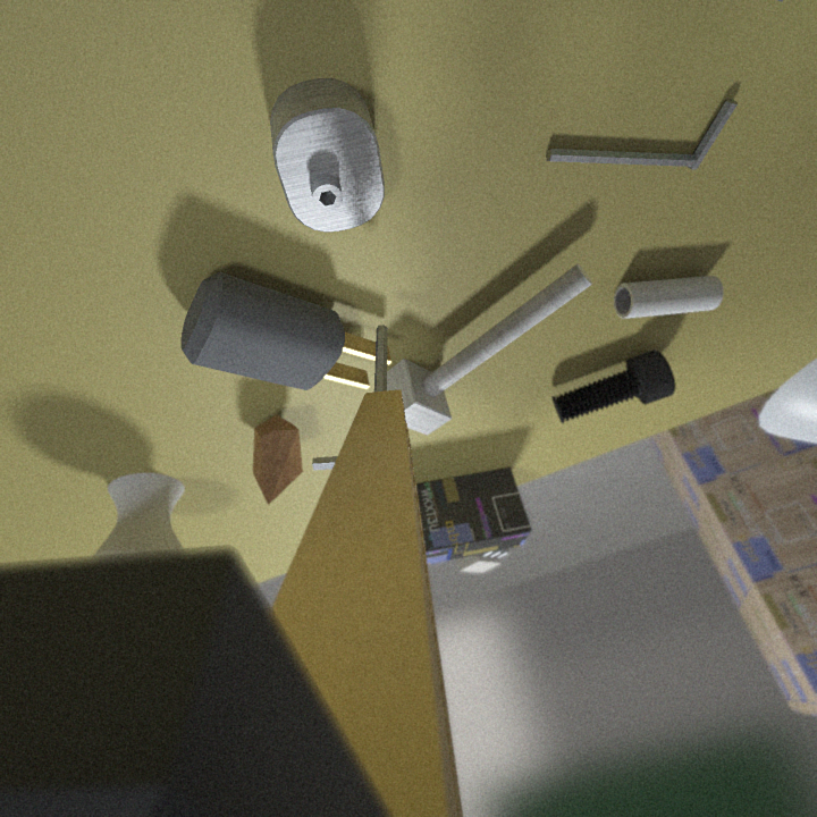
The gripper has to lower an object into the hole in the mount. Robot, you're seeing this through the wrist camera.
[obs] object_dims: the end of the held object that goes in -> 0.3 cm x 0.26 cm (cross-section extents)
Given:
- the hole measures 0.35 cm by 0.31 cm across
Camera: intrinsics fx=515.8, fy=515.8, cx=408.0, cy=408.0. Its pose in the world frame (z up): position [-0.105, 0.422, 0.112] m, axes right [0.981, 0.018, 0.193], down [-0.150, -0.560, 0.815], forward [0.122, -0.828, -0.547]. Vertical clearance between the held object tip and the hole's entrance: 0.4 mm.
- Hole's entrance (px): (327, 198)
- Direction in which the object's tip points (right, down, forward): [-0.01, -0.79, 0.61]
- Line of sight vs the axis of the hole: 33.6 degrees
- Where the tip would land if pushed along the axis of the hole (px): (381, 327)
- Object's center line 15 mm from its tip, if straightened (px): (392, 372)

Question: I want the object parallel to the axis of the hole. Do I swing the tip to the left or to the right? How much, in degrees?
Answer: 10.0 degrees left

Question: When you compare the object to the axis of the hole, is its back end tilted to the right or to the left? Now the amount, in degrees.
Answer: 10.0 degrees left

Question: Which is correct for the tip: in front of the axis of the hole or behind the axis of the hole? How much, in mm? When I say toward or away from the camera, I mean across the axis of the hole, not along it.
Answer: 39.5 mm behind

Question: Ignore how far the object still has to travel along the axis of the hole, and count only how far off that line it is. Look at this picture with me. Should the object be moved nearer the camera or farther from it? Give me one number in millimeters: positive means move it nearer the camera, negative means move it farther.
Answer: +39.5 mm

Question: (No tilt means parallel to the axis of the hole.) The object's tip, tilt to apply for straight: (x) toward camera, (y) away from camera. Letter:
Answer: x

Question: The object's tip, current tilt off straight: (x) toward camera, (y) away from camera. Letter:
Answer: y

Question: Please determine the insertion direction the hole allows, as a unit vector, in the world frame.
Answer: [0.00, 0.00, -1.00]

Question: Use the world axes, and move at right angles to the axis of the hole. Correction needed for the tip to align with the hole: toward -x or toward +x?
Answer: -x

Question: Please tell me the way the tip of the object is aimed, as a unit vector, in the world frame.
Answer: [0.18, -0.06, -0.98]
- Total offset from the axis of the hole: 39.9 mm
